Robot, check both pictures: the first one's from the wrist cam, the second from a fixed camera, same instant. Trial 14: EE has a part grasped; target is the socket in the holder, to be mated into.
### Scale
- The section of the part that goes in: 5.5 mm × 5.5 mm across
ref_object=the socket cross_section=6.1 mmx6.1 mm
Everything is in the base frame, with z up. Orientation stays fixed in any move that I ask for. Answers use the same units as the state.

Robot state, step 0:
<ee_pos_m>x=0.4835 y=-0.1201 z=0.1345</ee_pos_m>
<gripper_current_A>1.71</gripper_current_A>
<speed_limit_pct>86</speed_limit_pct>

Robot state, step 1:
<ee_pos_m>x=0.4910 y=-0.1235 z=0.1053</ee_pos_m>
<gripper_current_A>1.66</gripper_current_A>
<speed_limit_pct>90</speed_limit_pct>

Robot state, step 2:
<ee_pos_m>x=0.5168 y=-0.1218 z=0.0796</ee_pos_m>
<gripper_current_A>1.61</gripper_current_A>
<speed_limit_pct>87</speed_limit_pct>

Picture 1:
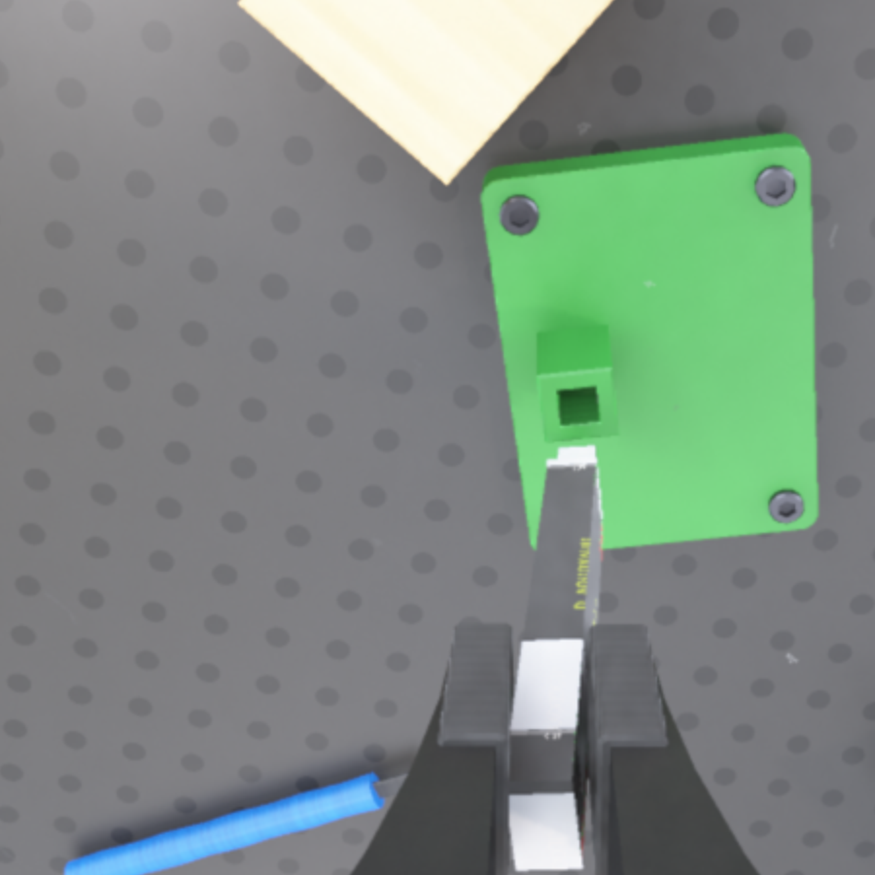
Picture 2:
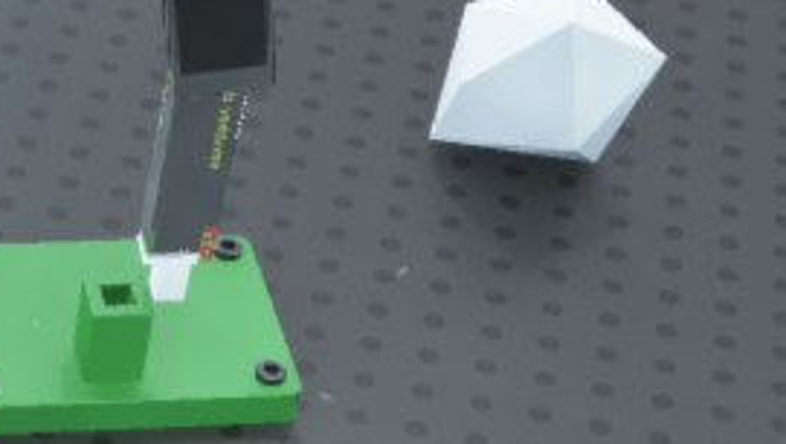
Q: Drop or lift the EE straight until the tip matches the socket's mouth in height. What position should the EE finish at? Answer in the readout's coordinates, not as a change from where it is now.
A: x=0.5168 y=-0.1218 z=0.0785
